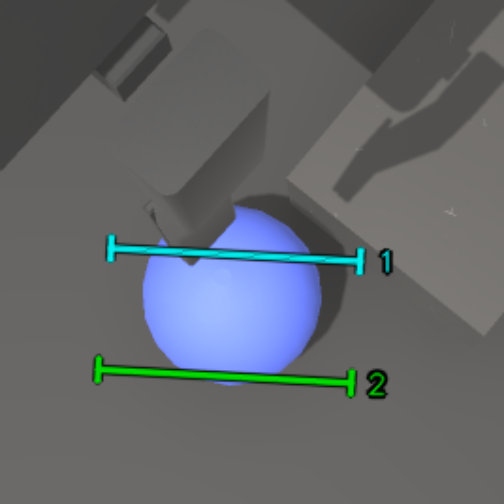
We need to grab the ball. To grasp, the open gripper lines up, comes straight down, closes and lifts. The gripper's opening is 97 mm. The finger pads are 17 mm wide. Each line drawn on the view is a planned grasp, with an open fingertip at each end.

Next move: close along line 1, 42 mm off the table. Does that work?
Yes.
